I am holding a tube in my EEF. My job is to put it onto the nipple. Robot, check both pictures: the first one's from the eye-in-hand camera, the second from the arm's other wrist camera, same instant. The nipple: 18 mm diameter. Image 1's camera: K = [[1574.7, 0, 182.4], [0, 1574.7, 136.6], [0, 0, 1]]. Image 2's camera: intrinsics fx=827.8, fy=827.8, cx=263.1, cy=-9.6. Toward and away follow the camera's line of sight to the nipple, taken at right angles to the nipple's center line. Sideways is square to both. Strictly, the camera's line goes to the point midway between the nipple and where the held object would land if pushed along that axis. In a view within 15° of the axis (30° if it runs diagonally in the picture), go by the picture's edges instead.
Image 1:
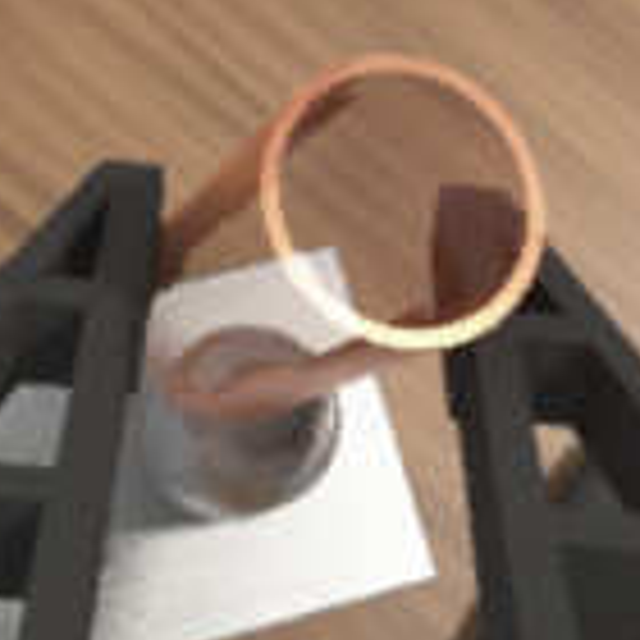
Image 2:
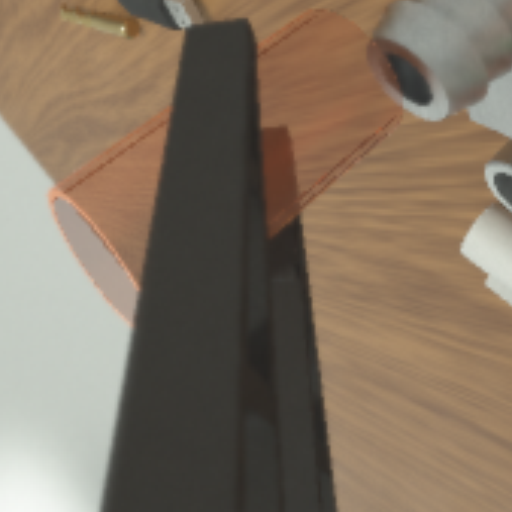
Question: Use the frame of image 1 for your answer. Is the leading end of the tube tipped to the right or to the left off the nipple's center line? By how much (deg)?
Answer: 9 deg left
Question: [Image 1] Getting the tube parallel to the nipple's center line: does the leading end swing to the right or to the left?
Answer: Right
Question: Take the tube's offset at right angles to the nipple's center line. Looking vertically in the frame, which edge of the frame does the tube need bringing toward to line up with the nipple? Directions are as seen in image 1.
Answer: The bottom edge
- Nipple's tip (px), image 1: (259, 408)
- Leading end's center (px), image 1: (231, 310)
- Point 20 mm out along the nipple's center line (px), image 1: (296, 375)
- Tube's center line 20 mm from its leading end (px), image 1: (300, 265)
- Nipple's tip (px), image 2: (405, 79)
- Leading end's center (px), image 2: (346, 72)
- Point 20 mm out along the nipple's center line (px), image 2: (302, 180)
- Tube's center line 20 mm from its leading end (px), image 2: (242, 153)
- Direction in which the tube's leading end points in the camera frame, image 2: [0.72, -0.47, 0.51]
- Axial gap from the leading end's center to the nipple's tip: 2.5 mm
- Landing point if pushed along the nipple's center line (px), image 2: (358, 61)
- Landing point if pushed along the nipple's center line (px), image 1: (228, 316)
